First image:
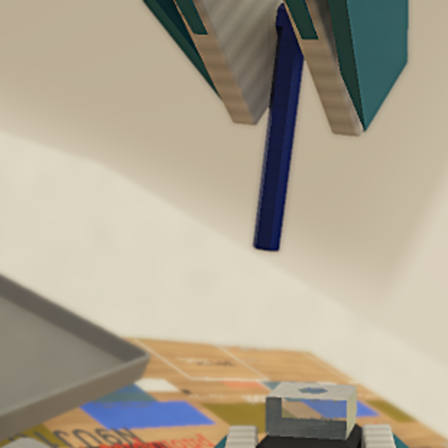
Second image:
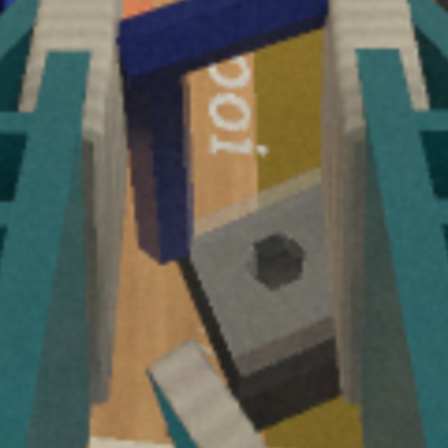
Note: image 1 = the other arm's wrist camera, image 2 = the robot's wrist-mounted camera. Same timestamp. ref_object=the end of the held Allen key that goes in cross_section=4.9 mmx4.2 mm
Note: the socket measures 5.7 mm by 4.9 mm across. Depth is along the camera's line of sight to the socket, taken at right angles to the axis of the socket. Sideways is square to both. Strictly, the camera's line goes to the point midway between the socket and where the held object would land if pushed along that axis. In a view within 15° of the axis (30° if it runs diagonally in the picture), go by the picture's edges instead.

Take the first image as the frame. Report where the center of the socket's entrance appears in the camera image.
x=312, y=390
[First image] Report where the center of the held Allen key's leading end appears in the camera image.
x=265, y=250
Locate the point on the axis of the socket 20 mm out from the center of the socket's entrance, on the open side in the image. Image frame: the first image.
x=314, y=276
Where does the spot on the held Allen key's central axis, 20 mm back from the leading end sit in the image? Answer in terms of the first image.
x=281, y=127
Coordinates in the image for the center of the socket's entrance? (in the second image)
x=276, y=260
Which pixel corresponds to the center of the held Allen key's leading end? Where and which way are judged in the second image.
x=166, y=238
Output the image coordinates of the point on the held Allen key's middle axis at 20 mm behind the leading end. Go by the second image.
x=159, y=141
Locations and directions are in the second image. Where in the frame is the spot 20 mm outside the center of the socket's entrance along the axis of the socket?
x=252, y=190
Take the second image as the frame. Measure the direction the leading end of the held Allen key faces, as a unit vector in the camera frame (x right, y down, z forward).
[0.02, 0.48, 0.88]
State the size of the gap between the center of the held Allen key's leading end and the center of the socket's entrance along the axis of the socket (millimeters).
24.4 mm
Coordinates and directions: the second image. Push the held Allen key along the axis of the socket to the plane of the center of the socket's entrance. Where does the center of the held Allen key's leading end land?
x=205, y=319
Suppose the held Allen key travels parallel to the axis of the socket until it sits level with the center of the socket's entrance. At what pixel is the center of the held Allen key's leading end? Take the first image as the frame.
x=265, y=391
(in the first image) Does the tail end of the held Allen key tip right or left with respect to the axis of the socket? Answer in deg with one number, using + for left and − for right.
-7
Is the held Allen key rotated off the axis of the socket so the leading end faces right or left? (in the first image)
left
